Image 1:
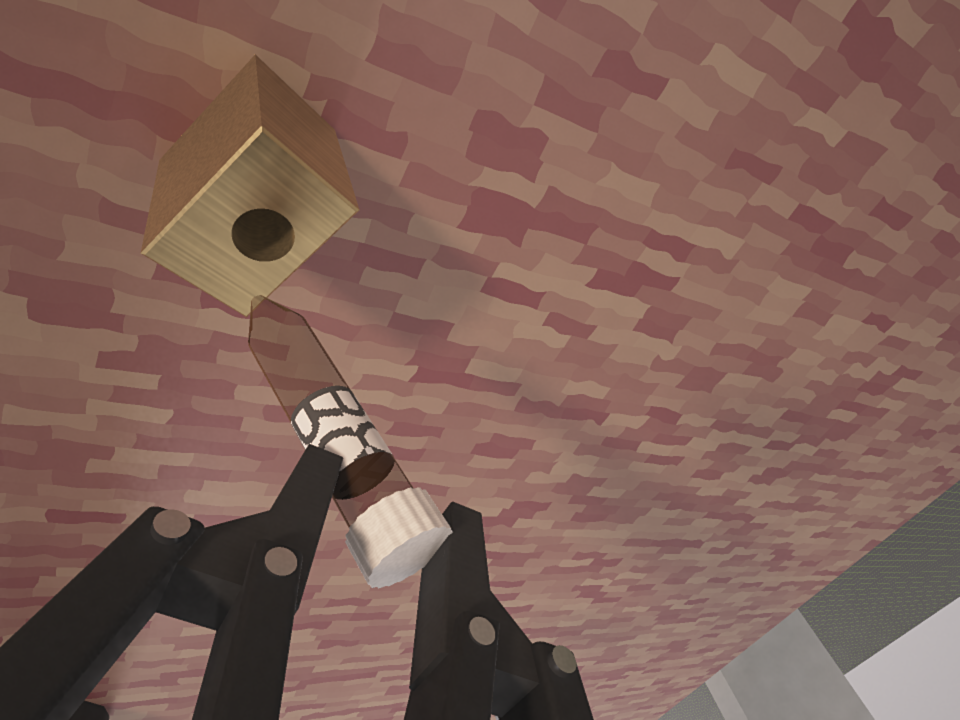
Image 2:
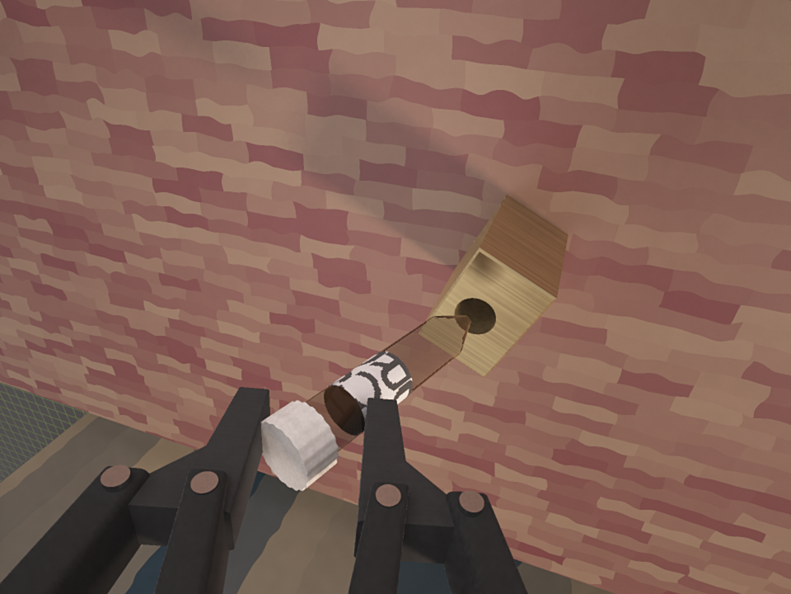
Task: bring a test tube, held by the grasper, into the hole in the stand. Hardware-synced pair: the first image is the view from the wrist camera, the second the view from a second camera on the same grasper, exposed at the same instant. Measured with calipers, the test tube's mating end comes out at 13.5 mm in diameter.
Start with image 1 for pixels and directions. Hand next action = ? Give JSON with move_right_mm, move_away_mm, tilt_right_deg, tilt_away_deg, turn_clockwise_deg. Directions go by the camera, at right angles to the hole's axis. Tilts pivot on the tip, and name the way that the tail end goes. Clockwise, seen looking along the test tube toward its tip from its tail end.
{"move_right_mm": 2.1, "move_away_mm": -8.0, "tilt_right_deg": -19, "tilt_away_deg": -7, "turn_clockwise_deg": 0}
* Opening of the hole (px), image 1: [263, 235]
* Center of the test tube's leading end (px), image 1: [258, 300]
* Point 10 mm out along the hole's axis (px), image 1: [265, 257]
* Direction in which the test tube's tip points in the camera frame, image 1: [-0.55, -0.68, 0.49]
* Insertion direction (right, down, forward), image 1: [-0.29, -0.65, 0.70]
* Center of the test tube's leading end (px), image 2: [466, 320]
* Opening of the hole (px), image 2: [474, 316]
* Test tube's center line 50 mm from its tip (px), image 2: [353, 403]
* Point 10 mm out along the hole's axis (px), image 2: [468, 332]
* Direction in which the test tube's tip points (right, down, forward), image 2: [0.63, -0.37, 0.68]
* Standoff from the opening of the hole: 16 mm
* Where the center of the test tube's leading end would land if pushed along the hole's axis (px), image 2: [477, 295]
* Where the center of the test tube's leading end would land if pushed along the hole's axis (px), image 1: [256, 264]

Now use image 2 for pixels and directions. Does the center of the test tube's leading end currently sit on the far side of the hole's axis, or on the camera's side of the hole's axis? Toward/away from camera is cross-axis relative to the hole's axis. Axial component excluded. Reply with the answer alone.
Camera's side
